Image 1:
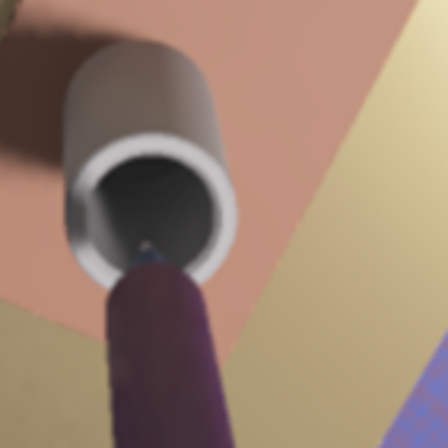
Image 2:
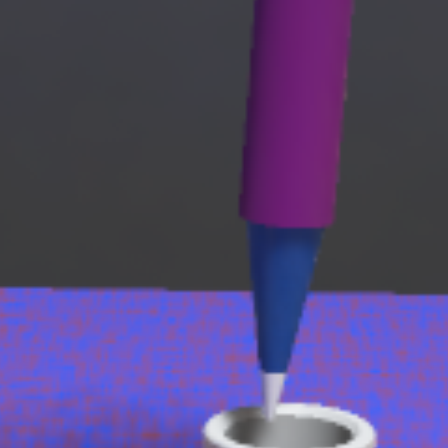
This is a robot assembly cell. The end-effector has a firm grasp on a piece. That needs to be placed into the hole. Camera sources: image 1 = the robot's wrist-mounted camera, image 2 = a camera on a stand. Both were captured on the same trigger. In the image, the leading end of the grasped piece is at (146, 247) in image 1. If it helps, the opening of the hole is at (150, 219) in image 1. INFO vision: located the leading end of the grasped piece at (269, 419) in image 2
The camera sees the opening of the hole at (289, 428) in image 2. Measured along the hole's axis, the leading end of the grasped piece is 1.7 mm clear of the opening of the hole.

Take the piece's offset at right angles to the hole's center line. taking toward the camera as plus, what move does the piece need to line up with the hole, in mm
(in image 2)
-2 mm
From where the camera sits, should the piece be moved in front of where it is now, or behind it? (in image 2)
behind
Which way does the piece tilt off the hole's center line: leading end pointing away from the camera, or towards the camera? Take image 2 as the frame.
towards
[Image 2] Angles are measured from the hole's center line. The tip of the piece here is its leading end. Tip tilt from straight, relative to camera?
3° toward the camera.
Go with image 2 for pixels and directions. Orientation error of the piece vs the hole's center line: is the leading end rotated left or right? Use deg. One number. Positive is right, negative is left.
-3
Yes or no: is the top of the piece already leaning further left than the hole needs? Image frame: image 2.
no
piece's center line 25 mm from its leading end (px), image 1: (154, 308)
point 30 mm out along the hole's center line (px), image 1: (159, 308)
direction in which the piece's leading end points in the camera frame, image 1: [-0.04, -0.47, 0.88]
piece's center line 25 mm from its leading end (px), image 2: (284, 229)
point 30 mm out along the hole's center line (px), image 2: (295, 202)
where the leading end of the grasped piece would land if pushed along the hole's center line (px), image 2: (268, 431)
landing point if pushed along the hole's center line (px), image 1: (145, 242)
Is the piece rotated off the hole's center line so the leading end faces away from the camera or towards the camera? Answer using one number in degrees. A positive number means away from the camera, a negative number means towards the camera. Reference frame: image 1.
4
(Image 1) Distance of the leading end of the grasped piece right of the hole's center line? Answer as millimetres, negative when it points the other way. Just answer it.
-1
